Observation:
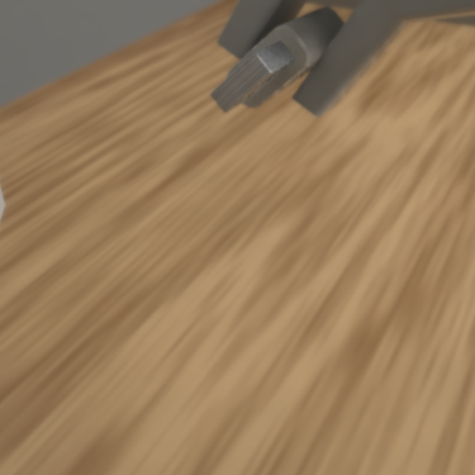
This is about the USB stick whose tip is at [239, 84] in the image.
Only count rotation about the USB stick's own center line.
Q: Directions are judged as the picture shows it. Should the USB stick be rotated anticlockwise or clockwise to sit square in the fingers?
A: anticlockwise
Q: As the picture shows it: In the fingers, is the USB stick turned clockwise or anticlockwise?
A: clockwise
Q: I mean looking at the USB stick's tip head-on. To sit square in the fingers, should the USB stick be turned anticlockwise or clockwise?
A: anticlockwise
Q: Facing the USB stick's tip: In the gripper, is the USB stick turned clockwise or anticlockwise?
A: clockwise
